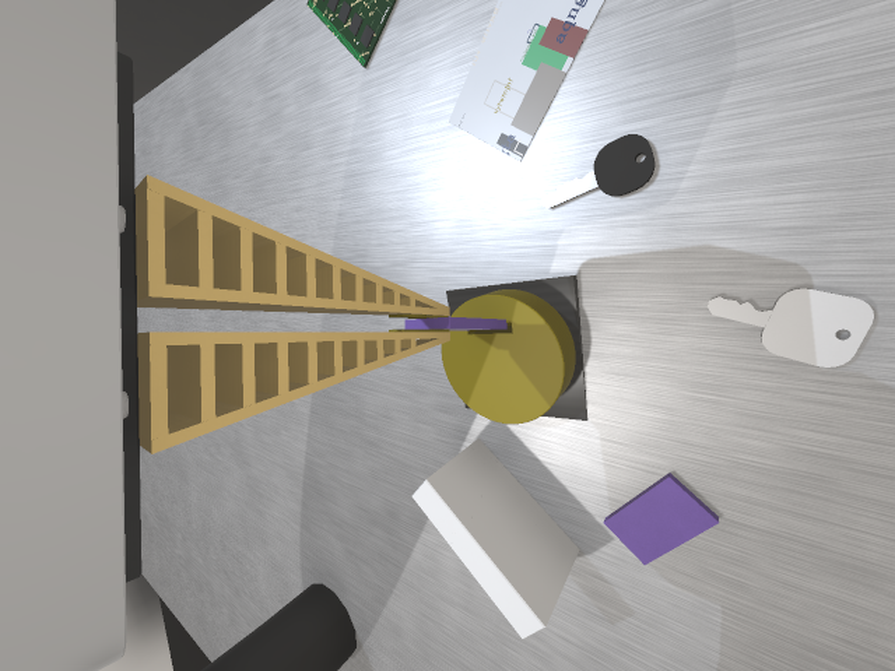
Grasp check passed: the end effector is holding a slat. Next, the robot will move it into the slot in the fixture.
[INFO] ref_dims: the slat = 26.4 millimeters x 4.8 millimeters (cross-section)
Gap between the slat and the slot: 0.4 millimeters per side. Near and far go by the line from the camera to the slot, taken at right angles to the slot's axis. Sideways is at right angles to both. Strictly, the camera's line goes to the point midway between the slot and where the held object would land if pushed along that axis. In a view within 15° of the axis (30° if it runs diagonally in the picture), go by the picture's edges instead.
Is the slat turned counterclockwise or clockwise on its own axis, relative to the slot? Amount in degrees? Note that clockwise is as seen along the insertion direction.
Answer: 0°
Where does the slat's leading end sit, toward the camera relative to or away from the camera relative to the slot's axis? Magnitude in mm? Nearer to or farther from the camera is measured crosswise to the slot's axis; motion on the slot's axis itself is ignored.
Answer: 0 mm
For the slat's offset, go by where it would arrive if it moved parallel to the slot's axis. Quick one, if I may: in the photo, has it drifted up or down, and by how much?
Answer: Up, 3 mm
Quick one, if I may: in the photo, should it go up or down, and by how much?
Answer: Down, 3 mm
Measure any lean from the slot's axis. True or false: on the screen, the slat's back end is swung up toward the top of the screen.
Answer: True
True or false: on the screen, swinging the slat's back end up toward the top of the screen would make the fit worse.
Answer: True
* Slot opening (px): [488, 328]
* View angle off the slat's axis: 34°
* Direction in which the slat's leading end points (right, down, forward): [0.64, -0.01, 0.77]
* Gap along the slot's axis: 2 mm
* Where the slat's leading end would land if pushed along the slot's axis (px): [486, 324]
